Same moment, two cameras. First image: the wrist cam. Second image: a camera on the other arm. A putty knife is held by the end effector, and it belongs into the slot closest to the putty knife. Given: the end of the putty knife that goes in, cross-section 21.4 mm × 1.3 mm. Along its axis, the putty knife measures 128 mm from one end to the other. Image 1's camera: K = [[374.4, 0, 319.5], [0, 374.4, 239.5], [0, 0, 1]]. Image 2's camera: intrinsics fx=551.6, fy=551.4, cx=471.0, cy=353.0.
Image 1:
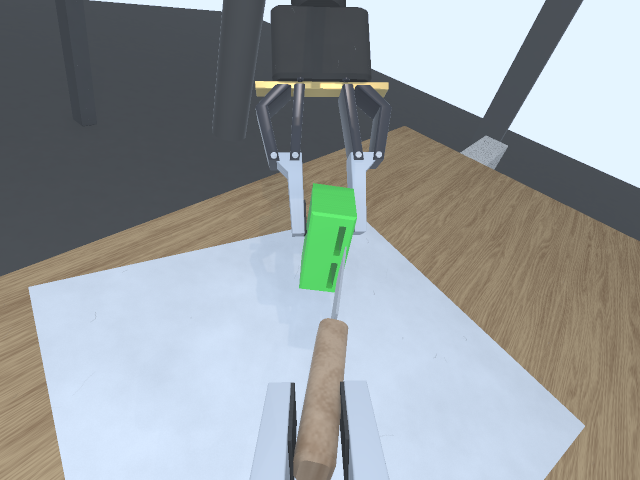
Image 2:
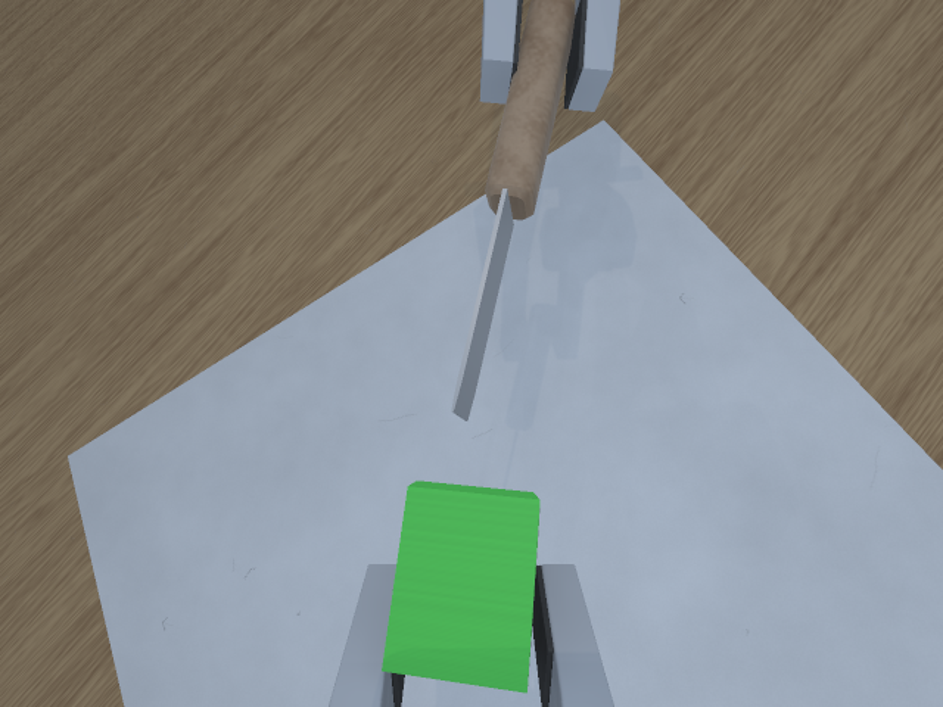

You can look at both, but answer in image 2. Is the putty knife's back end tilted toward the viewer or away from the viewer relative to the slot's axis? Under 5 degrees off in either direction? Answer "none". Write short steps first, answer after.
Leading end at (459, 416)
50 mm back along its center line: (500, 244)
If it were straight, that would be at (479, 251)
The difference has a component of 10.7 px toward the viewer
At about 1.72 px/mm, that's 10.7 / 1.72 = 6.2 mm
Its back end leans asin(6.2 / 50) = 7° that way, so its leading end points away from the viewer
Final answer: toward
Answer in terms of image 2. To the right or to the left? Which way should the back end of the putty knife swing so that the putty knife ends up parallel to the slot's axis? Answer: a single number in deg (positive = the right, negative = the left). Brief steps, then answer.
Leading end at (459, 416)
50 mm back along its center line: (500, 244)
If it were straight, that would be at (479, 251)
The difference has a component of 19.7 px to the right
At about 3.45 px/mm, that's 19.7 / 3.45 = 5.7 mm
Its back end leans asin(5.7 / 50) = 7° that way, so its leading end points to the left
Final answer: -7
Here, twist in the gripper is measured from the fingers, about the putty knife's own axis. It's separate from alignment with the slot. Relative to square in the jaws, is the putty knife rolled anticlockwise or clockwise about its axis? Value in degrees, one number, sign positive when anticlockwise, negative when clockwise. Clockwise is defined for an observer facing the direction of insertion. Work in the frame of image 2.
-11
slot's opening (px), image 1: (339, 241)
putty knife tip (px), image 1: (342, 260)
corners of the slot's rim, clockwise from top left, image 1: (339, 226), (346, 227), (339, 256), (333, 255)
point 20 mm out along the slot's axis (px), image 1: (340, 261)
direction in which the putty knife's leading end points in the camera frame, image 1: [0.13, -0.50, 0.86]
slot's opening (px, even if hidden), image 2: (455, 490)
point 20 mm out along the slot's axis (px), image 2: (464, 414)
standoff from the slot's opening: 19.2 mm
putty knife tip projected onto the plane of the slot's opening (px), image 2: (451, 490)
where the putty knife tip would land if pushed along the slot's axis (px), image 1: (341, 241)
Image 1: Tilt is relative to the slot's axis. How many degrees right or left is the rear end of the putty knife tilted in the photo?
6° left.
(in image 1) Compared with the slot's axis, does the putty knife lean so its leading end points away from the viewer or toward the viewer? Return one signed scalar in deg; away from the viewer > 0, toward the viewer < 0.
+8
